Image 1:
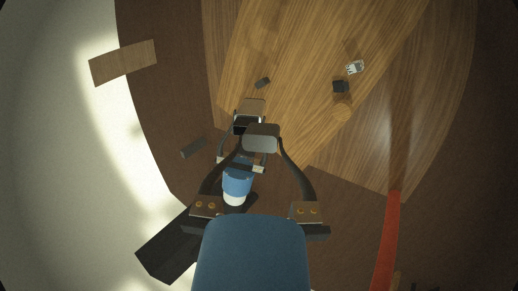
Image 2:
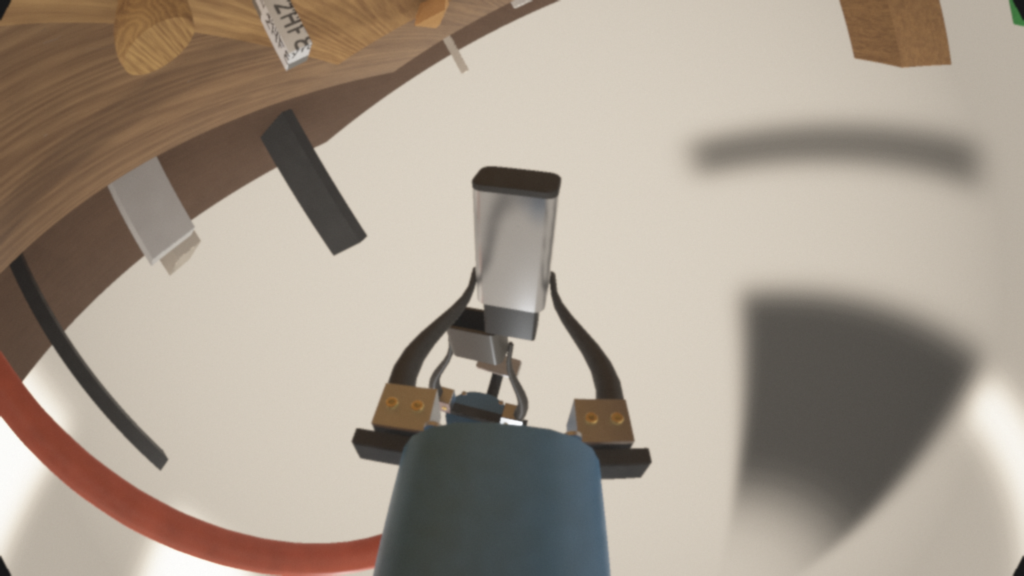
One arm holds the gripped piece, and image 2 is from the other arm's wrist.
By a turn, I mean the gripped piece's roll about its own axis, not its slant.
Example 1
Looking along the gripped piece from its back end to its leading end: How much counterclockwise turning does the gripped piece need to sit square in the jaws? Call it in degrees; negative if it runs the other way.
-5.2
